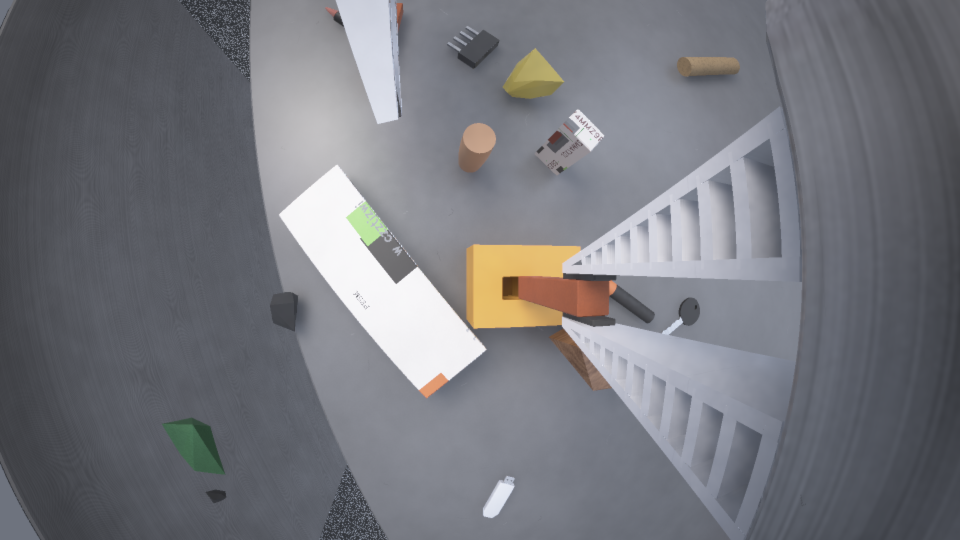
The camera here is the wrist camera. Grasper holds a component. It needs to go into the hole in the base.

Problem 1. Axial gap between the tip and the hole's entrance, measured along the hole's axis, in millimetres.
Can't tell exactly when looking along the axis: probably 0 to 7 mm. A look from the side would settle it.
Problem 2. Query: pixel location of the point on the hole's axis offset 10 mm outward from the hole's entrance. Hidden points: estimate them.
(518, 289)
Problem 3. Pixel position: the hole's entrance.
(514, 288)
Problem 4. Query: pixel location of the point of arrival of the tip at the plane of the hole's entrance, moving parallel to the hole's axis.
(527, 286)
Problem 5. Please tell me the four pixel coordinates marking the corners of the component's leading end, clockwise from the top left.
(518, 276), (539, 276), (539, 298), (518, 298)
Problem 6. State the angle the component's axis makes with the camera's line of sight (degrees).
17 degrees
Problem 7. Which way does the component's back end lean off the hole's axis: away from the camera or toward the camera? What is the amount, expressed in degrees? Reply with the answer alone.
0 degrees
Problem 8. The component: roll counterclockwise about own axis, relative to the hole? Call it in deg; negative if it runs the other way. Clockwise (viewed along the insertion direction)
0
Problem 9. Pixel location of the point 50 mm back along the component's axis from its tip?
(559, 292)
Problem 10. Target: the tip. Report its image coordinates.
(529, 287)
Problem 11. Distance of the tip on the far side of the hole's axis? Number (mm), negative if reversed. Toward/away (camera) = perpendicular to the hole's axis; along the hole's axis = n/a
7.9
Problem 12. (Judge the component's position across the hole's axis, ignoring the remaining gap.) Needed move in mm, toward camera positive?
7.9 mm
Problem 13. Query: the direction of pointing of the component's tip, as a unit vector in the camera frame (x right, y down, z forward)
[-0.15, 0.00, 0.99]
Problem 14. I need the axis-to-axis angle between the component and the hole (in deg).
0 degrees
